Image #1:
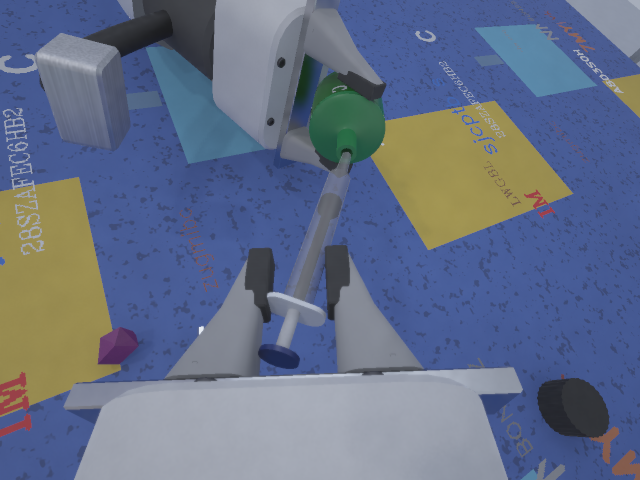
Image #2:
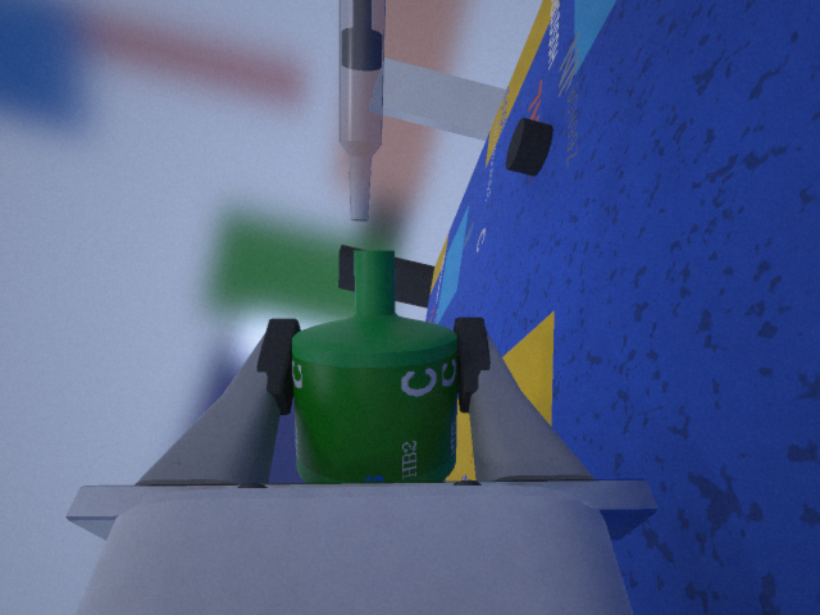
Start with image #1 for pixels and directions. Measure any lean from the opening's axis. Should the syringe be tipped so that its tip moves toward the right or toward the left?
Its tip should move toward the left.

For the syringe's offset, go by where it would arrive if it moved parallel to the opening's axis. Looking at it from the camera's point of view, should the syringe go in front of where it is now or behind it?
behind

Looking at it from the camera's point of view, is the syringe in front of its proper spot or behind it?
front

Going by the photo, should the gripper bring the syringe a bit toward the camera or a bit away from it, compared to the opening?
A bit away from the camera, 4 mm.
